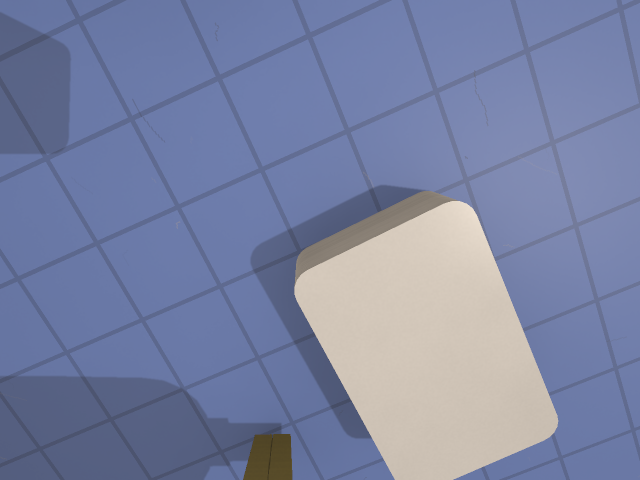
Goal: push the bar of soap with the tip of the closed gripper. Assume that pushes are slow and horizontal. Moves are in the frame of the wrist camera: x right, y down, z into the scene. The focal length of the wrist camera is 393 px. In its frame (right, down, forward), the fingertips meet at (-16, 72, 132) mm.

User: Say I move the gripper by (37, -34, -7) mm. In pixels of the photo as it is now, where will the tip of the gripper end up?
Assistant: (385, 358)

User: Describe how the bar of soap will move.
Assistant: It slides along with almost no turn.
